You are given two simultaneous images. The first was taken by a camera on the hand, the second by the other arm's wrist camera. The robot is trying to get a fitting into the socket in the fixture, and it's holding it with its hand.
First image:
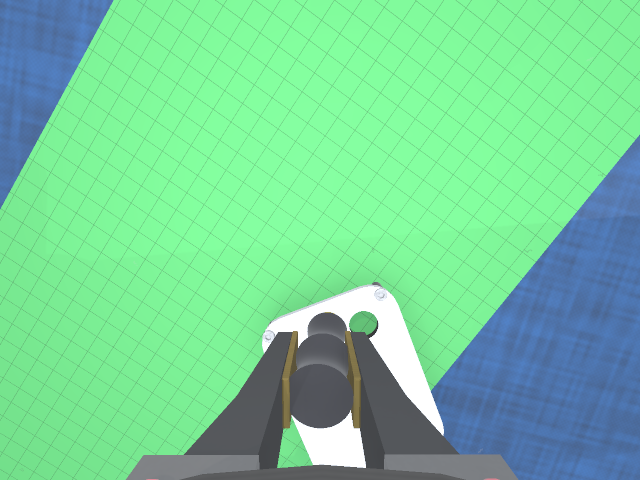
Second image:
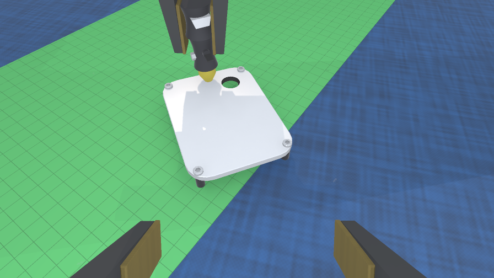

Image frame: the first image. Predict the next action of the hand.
Swing the fitting's rear end 3 degrees right, pivoting on its tip. Move the fitting 15 mm right and 5 mm to the far side. Then push it straight in.
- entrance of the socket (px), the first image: (363, 325)
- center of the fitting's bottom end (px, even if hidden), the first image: (328, 320)
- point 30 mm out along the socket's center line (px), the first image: (374, 358)
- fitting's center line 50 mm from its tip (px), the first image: (319, 386)
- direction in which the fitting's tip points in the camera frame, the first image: [0.07, -0.13, 0.99]
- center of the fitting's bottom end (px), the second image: (208, 79)
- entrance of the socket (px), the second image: (230, 82)
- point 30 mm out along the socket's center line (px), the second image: (229, 43)
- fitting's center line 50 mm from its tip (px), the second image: (196, 9)
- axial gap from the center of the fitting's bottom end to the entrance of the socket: 1 mm
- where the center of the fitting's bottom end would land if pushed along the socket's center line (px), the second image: (208, 80)
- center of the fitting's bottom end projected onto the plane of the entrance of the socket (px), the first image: (328, 319)
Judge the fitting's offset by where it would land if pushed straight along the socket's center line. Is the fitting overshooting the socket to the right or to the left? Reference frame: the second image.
left
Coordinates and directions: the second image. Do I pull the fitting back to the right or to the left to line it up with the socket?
right
